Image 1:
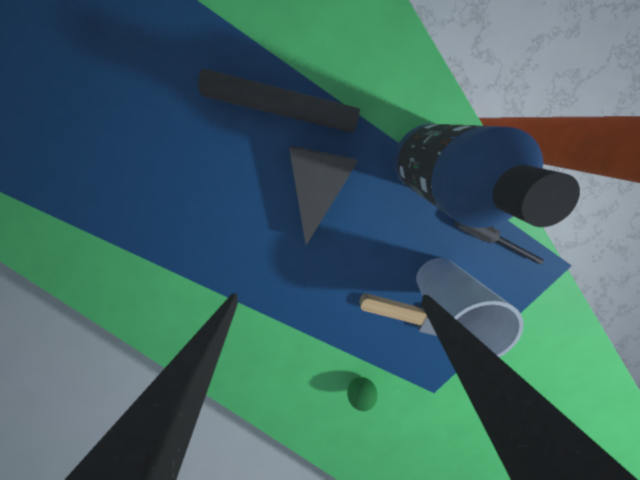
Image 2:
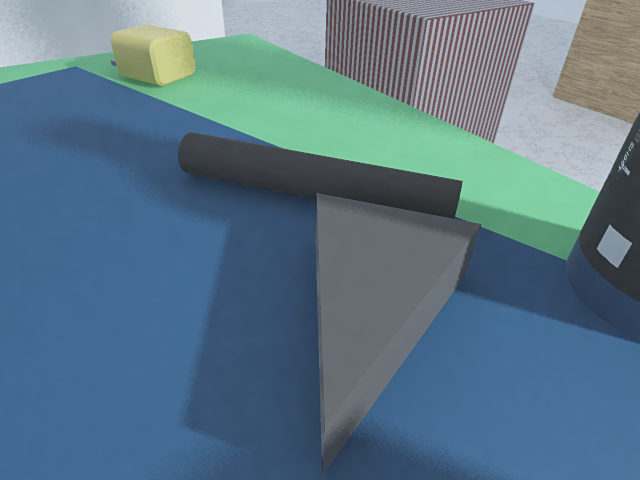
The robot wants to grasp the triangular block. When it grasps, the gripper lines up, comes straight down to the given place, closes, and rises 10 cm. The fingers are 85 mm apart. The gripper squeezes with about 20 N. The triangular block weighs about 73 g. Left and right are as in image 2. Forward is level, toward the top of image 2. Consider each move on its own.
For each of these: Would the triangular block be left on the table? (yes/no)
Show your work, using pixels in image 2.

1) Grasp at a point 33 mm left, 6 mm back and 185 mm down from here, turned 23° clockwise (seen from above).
Open fingertips: (191, 289) and (406, 400)
Their height above the table: 7 mm
Way in: clear.
The fingers overlap it by 19 mm from their tips.
Width at the pads: 20 mm
Once gripped, the pads press on it about 20° from head-on.
Weight: about 73 g
Center of mass: (375, 284), 34 mm horizontally from the middle of where it's gripped
The pads can hold that.
Answer: no

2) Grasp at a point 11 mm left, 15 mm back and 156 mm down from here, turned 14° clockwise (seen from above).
Open fingertips: (224, 257) and (523, 344)
Their height above the table: 36 mm
Way in: clear.
Between the pads: nothing. They close 10 mm short of it.
Answer: yes

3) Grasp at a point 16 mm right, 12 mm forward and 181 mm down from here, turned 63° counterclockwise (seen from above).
Open fingertips: (363, 378) and (466, 236)
Their height above the table: 11 mm
Way in: a finger hits the triangular block at (375, 349).
Answer: yes

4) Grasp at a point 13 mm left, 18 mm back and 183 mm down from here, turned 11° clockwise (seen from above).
Open fingertips: (225, 330) and (491, 410)
Their height above the table: 8 mm
Way in: clear.
The fingers overlap it by 18 mm from their tips.
Width at the pads: 22 mm
Once gripped, the pads press on it about 20° from head-on.
Weight: about 73 g
Center of mass: (375, 284), 34 mm horizontally from the middle of where it's gripped
The pads can hold that.
Answer: no

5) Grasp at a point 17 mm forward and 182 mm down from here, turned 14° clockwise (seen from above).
Open fingertips: (274, 257) and (498, 320)
Their height above the table: 9 mm
Way in: clear.
The fingers overlap it by 17 mm from their tips.
Width at the pads: 48 mm
Once gripped, the pads press on it about 20° from head-on.
Weight: about 73 g
Center of mass: (375, 284), 3 mm horizontally from the middle of where it's gripped
The pads can hold that.
Answer: no

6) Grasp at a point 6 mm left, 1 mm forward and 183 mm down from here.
Open fingertips: (243, 306) and (493, 336)
Their height above the table: 8 mm
Way in: clear.
The fingers overlap it by 18 mm from their tips.
Width at the pads: 37 mm
Once gripped, the pads press on it about 20° from head-on.
Weight: about 73 g
Center of mass: (375, 284), 14 mm horizontally from the middle of where it's gripped
The pads can hold that.
Answer: no

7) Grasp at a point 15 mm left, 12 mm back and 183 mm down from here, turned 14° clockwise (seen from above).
Open fingertips: (223, 312) and (478, 396)
Their height above the table: 8 mm
Way in: clear.
The fingers overlap it by 17 mm from their tips.
Width at the pads: 25 mm
Once gripped, the pads press on it about 20° from head-on.
Weight: about 73 g
Center of mass: (375, 284), 29 mm horizontally from the middle of where it's gripped
The pads can hold that.
Answer: no
